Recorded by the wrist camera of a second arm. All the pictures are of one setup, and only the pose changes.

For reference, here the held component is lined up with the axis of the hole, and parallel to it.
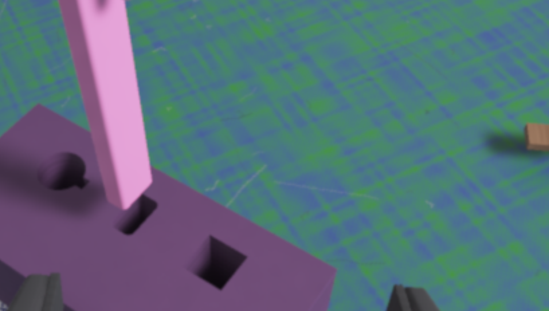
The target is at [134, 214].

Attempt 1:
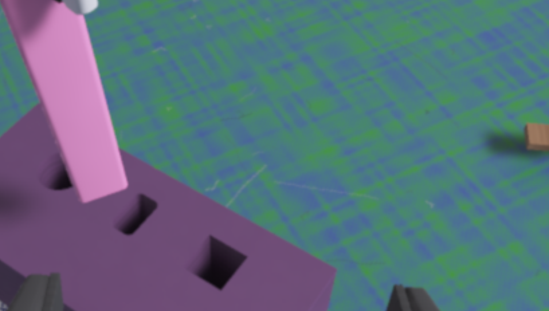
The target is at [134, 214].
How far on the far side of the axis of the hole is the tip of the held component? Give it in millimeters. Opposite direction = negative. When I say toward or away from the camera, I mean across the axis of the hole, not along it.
-8
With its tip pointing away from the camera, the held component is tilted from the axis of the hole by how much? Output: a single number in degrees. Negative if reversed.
6.8
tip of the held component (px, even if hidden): [101, 186]

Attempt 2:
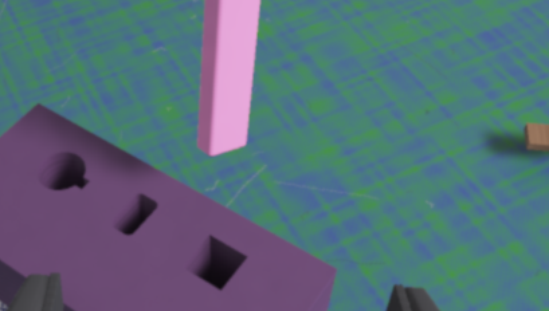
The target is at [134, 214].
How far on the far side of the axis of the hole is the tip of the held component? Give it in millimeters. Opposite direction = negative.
7
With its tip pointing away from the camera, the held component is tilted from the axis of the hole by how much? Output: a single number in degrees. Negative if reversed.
-19.2
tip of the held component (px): [221, 147]

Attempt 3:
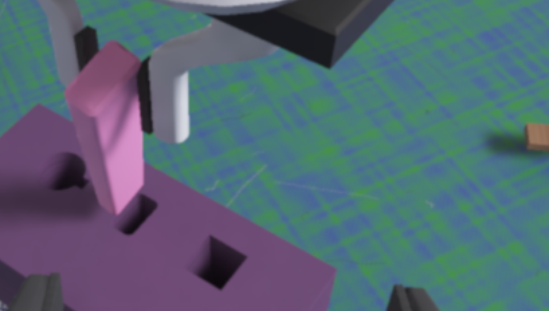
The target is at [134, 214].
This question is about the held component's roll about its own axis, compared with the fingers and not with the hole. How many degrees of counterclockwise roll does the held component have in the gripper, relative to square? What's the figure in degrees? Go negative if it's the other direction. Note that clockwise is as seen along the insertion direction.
-4.5
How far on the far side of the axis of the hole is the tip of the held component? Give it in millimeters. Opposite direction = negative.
2
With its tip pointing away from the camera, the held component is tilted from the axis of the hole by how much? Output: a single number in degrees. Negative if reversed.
25.0
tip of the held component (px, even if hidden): [121, 192]
